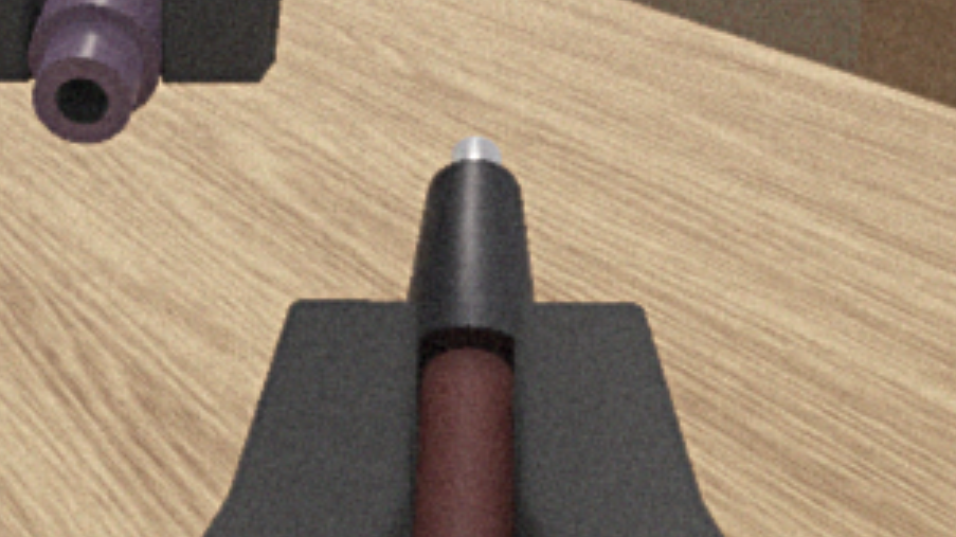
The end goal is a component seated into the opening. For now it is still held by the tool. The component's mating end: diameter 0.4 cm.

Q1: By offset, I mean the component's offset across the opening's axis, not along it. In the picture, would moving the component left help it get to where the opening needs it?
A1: Yes

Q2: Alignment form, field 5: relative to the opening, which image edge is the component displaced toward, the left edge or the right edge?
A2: Right edge

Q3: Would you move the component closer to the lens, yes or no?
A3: No

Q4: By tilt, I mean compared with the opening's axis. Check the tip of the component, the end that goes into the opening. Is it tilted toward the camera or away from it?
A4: Toward the camera

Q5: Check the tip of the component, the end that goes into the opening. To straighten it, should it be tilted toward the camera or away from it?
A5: Away from it

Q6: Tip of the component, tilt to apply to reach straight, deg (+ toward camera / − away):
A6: -3°
